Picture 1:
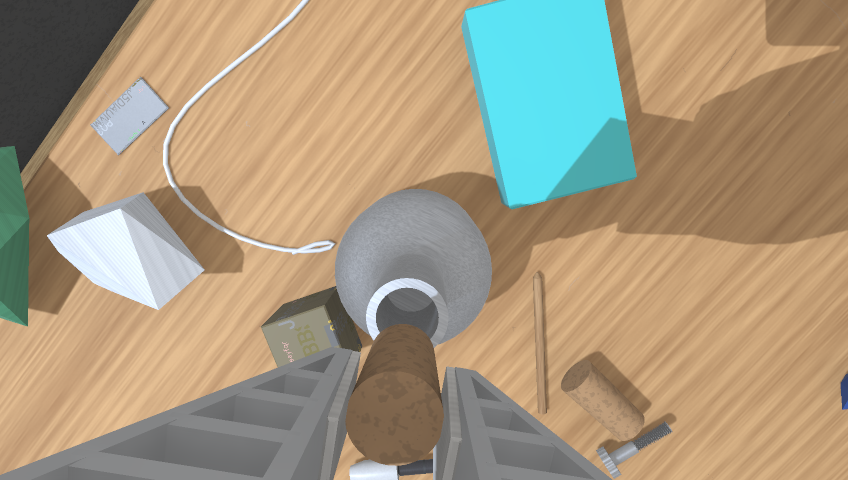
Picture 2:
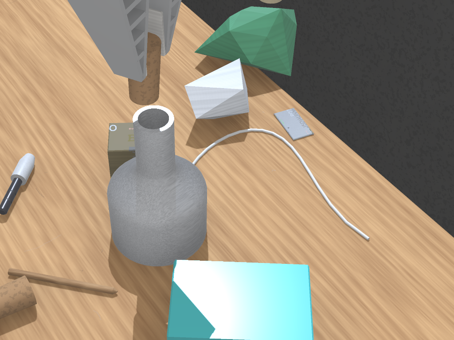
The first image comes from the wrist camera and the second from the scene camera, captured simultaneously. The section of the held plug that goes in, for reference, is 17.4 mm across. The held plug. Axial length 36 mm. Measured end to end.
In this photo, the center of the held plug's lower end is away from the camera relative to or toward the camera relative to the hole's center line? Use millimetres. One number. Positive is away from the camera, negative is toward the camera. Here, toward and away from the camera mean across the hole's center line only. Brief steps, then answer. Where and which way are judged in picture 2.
Picture 2: tip at (144, 95), hole at (153, 118)
Picture 1: tip at (402, 355), hole at (407, 318)
Let g be the gap along the axis, d the offset away from picture 2's camera, and s the offset to the right in picture 2
s ≈ -4.4 mm
In picture 2 it looks 13.0 mm out along the axis: 0.75 g + 0.66 d = 13.0
In picture 1 it looks 0.1 mm across the axis (right is positive): -0.87 d - 0.49 s = 0.1
Solving: g = 15.3 mm, d = 2.4 mm
So: +2.4

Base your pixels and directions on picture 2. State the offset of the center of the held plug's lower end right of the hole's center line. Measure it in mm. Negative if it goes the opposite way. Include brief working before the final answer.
Tip at (144, 95), hole at (153, 118)
Gap along the axis ≈ 15.3 mm
Pushed straight in, it lands at (145, 116)
Its miss has a component of 7.8 px left
Scale that way ≈ 1.78 px/mm
Offset = 7.8 / 1.78 = 4.4 mm
So: -4.4

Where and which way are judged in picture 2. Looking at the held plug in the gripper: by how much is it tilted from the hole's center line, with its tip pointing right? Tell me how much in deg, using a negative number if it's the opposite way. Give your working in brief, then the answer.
Tip at (144, 95)
10 mm back along its center line: (143, 81)
If it were straight, that would be at (143, 81)
The difference has a component of 0.7 px right
At about 1.85 px/mm, that's 0.7 / 1.85 = 0.4 mm
Its back end leans asin(0.4 / 10) = 2° that way, so its tip points left
So: -2

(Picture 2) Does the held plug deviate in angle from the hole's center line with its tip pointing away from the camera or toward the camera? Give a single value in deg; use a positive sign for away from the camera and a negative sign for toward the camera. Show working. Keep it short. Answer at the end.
If it were straight, the held plug would be seen about 50° from end-on
It's seen about 49° from end-on
Its back end leans 50 - 49 = 1° toward the camera, so its tip points away from the camera
So: +1
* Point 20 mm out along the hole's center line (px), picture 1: (403, 342)
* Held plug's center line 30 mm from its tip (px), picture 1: (396, 404)
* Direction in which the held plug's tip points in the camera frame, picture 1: [-0.01, -0.12, 0.99]
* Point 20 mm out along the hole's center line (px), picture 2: (151, 91)
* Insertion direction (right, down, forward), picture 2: [-0.03, 0.70, 0.71]
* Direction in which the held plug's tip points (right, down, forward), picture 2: [-0.07, 0.69, 0.72]
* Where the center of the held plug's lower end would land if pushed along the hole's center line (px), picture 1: (405, 335)
